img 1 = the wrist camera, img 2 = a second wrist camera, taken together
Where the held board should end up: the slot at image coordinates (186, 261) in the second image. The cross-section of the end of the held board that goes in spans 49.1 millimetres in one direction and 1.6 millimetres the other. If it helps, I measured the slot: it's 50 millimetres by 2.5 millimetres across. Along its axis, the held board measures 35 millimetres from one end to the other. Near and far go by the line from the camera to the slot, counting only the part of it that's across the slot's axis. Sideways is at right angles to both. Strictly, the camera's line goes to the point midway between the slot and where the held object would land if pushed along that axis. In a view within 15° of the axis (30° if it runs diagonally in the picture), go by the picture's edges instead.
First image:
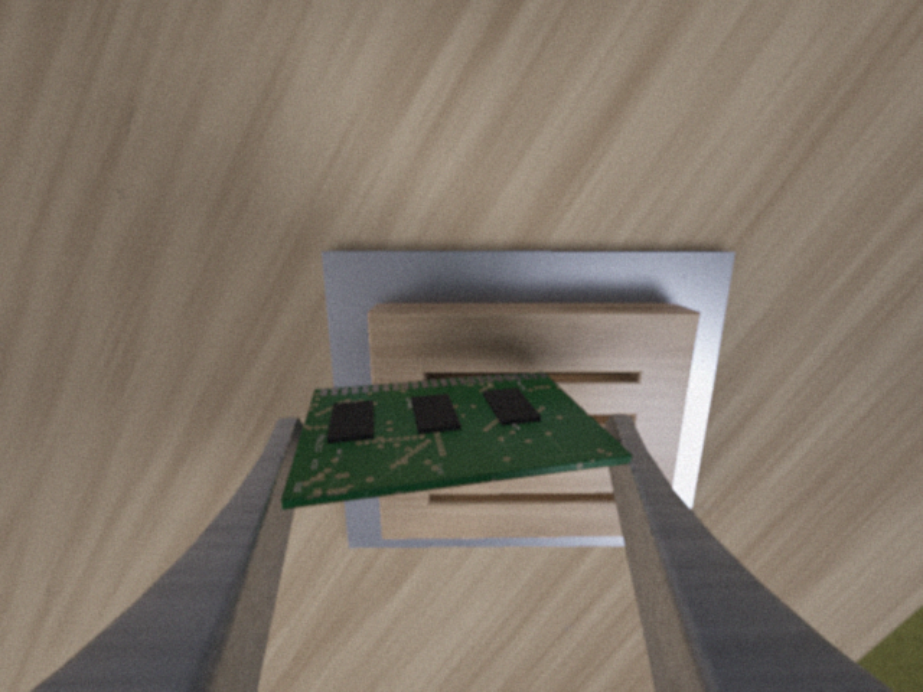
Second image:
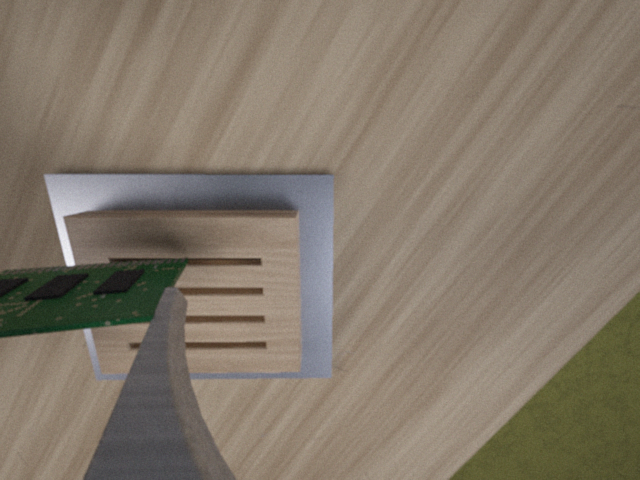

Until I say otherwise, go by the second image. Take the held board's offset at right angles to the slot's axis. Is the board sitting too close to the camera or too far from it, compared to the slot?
Too far
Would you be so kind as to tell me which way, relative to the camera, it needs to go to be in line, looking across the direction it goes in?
Toward the camera
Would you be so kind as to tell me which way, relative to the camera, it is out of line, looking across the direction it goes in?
Away from the camera
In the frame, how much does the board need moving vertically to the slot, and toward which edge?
12.6 mm, toward the bottom edge
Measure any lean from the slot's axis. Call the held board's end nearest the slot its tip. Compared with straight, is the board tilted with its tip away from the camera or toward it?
It's tilted with its tip away from the camera.
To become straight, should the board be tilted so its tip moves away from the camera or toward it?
It should be tilted so its tip moves toward the camera.
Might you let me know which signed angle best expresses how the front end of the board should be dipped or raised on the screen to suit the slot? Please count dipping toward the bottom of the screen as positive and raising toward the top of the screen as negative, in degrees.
+8°
